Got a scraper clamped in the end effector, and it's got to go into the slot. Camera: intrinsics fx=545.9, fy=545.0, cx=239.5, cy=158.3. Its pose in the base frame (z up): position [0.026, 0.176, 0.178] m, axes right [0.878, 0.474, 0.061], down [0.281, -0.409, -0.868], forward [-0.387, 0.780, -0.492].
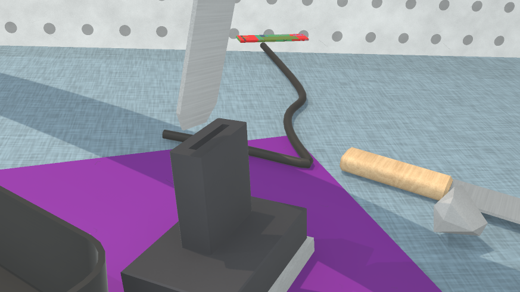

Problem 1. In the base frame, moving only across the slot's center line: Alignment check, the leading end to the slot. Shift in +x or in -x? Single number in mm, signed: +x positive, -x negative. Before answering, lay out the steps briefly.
Move right ≈ 6.2 mm, along [0.82, 0.56, 0.11]
Move away from the camera ≈ 9.3 mm, along [-0.56, 0.83, -0.08]
x: 6.2 × 0.82 + 9.3 × -0.56 = -0.1 mm
=> -0.1
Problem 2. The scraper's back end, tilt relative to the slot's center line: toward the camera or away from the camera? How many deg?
away, 1 degree
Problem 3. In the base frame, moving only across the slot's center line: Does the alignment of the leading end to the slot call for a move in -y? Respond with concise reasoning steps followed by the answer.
Move right ≈ 6.2 mm, along [0.82, 0.56, 0.11]
Move away from the camera ≈ 9.3 mm, along [-0.56, 0.83, -0.08]
y: 6.2 × 0.56 + 9.3 × 0.83 = 11.2 mm
=> no
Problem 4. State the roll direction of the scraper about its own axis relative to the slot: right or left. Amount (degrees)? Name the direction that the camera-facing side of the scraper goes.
left, 2 degrees
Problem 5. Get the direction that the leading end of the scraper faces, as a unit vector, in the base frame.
[-0.06, -0.15, -0.99]
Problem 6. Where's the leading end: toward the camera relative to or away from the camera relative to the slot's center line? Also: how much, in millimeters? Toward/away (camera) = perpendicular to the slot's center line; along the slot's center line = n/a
toward, 9.3 mm
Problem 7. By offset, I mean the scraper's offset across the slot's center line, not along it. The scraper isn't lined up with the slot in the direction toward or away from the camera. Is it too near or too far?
Too near
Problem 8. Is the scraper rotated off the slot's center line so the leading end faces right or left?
left
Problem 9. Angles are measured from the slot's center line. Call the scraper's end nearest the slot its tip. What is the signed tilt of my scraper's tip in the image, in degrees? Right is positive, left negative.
-15°
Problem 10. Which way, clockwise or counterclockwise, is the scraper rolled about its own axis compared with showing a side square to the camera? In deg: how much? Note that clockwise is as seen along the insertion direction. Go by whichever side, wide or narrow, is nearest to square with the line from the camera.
clockwise, 32 degrees
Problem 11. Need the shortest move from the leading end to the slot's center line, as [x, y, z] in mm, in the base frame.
[-0.1, 11.2, 0.0]
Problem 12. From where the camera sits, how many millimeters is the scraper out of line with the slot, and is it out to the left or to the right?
6.2 mm, to the left
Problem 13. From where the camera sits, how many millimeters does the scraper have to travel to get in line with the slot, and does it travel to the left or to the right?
6.2 mm, to the right
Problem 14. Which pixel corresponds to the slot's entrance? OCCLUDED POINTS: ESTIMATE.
[210, 136]
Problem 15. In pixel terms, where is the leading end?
[194, 125]
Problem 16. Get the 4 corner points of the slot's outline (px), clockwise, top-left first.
[188, 148], [222, 124], [229, 125], [196, 149]
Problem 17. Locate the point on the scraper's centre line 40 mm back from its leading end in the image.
[210, 29]
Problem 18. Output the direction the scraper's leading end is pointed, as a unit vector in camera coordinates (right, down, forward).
[-0.19, 0.90, 0.39]
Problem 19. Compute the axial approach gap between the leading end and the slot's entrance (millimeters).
9.2 mm
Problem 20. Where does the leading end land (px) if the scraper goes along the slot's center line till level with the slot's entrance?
[196, 146]
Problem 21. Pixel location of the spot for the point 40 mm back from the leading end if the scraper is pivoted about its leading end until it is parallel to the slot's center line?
[184, 28]
